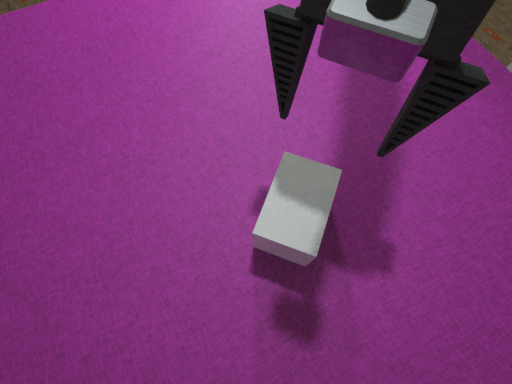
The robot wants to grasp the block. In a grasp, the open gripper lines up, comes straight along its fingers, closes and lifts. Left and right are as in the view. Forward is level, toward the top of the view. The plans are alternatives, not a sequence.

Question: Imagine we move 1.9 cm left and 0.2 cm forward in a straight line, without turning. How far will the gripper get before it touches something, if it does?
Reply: All the way

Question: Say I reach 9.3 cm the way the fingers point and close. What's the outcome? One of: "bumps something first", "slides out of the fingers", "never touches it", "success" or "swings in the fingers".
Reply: success

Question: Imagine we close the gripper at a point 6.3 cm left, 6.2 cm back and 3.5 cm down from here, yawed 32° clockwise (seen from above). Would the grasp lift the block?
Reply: No.
